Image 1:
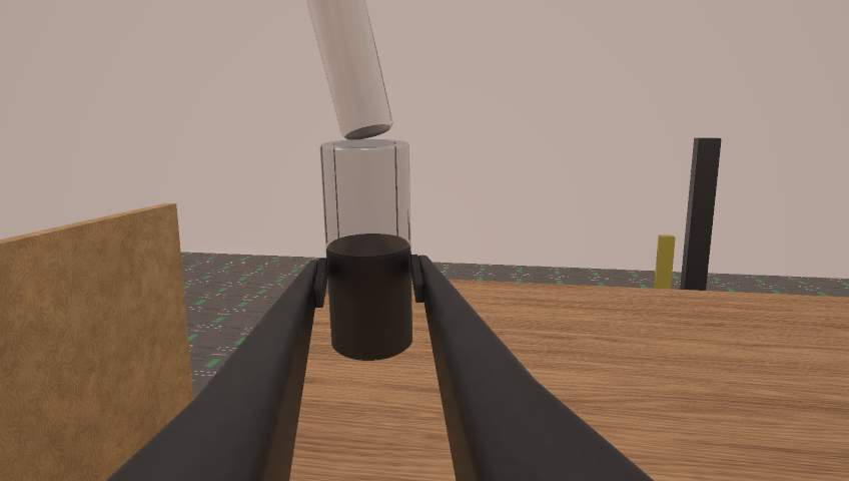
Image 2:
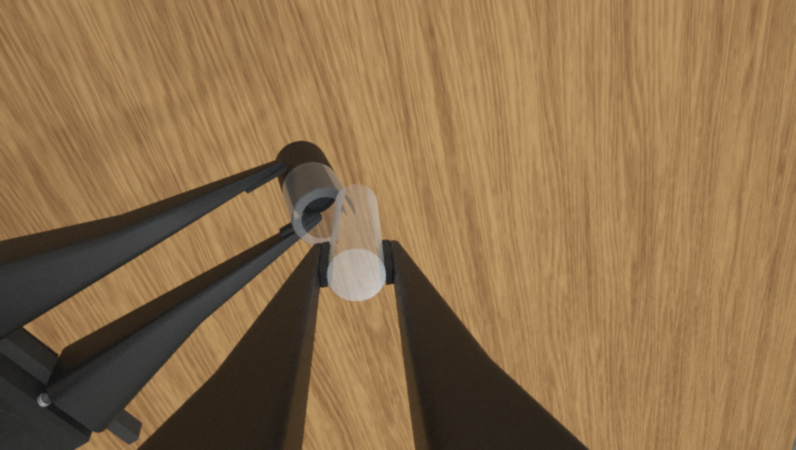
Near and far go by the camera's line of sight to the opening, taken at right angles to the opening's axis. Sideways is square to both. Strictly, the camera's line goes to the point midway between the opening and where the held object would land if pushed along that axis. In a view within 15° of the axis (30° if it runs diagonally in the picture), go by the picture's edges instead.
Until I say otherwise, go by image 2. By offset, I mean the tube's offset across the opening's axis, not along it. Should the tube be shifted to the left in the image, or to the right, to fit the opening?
It should be shifted to the left.
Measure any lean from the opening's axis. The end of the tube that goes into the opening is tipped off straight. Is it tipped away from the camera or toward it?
away
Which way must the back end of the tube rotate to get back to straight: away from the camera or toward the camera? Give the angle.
Away from the camera, 10°
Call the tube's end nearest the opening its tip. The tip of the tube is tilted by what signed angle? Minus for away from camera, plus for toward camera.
-10°
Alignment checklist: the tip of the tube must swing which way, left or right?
left
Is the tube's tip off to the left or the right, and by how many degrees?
The right, 10°
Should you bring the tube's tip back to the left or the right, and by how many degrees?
The left, 10°
